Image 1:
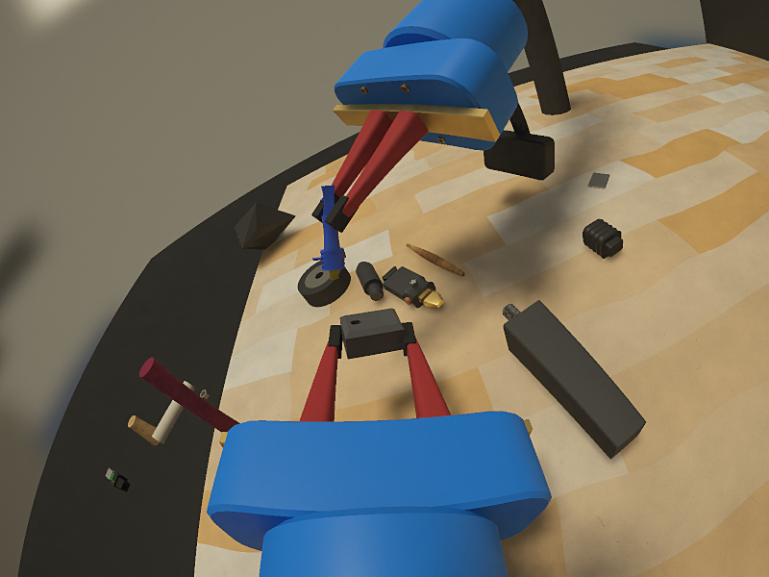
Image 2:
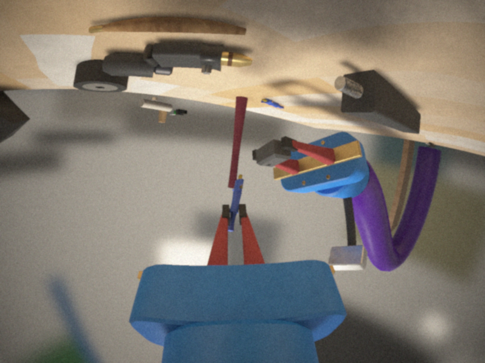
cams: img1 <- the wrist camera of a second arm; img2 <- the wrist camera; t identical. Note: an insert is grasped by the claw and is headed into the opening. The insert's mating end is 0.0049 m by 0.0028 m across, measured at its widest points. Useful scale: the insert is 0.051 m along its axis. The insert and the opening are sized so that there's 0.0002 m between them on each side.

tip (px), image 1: (334, 278)
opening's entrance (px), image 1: (355, 322)
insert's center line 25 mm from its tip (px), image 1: (331, 233)
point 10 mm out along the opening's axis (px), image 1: (354, 305)
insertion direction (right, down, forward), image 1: [0.02, 0.85, 0.53]
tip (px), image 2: (240, 175)
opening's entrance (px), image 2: (268, 165)
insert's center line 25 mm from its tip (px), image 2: (235, 201)
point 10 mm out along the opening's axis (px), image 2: (269, 175)
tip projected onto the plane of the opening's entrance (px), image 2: (240, 163)
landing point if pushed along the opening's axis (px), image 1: (336, 295)
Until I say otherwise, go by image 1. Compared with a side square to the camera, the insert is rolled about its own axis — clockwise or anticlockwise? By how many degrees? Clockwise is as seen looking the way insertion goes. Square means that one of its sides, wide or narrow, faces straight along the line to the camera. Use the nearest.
Can't tell exactly from this view: somewhere between 0° and 40° anticlockwise. I'd look again from closer, or from another side.
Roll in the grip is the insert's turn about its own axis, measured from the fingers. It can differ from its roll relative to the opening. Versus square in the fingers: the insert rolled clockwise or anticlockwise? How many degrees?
Hard to tell from this view: somewhere between 54° clockwise and 14° clockwise. I'd look again from closer, or from another side.
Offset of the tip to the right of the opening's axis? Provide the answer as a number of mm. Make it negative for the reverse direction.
-9.3
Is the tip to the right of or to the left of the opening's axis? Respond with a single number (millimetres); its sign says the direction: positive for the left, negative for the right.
+9.3
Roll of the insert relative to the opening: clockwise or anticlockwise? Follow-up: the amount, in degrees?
Can't tell exactly from this view: somewhere between 26° clockwise and 14° anticlockwise. A closer look or another angle would help.
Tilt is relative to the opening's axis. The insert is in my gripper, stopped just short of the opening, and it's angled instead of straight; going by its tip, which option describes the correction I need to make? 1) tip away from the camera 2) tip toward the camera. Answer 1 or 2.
1
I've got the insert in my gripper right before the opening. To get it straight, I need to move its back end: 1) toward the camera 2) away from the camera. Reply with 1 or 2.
1
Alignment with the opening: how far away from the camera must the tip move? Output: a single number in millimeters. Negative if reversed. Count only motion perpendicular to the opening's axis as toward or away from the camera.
-26.5
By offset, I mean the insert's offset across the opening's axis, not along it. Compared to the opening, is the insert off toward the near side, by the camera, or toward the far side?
Toward the far side, 26.5 mm.
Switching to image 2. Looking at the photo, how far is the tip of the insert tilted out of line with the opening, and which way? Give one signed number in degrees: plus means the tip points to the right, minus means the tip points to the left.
11°
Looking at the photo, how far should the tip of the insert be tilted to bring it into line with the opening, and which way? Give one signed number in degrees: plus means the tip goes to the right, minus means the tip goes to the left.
-11°
